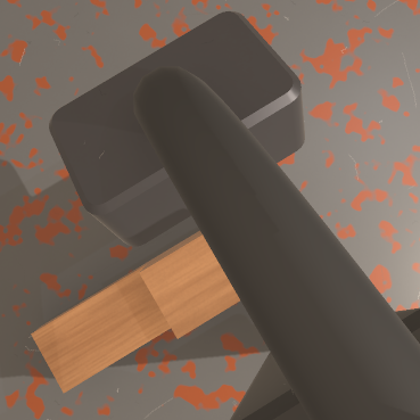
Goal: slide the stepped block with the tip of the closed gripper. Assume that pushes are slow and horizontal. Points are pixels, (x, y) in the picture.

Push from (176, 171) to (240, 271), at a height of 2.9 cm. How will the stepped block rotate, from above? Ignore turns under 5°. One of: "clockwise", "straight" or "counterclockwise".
clockwise

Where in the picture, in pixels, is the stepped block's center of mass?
(175, 286)

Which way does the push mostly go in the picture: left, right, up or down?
down
